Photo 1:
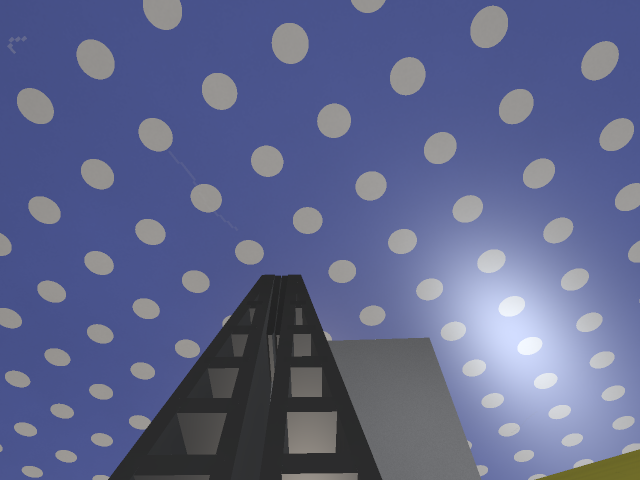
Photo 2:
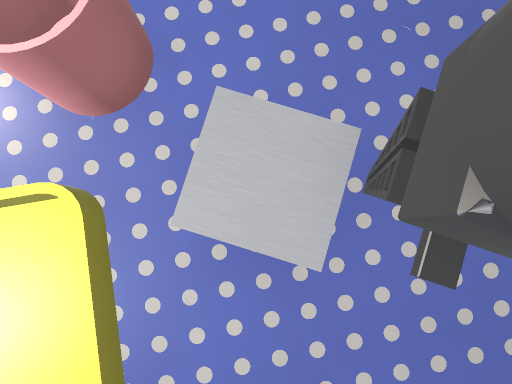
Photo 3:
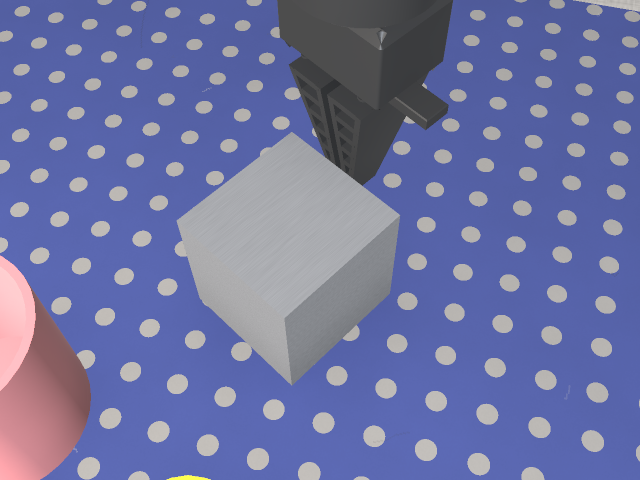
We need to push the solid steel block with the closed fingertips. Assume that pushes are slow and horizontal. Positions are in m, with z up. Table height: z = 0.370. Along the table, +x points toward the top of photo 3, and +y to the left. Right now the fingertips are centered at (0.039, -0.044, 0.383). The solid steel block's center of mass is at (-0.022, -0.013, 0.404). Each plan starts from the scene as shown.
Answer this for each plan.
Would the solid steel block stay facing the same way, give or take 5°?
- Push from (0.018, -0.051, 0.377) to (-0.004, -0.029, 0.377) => Yes
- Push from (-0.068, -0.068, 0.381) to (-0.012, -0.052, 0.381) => No
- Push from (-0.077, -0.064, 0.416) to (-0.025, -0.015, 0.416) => Yes
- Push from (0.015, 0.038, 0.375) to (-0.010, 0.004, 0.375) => Yes
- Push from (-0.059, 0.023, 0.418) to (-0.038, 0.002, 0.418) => Yes
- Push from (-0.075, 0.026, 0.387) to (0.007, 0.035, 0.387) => No
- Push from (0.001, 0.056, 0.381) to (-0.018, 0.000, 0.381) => Yes
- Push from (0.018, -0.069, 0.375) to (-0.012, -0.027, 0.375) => Yes
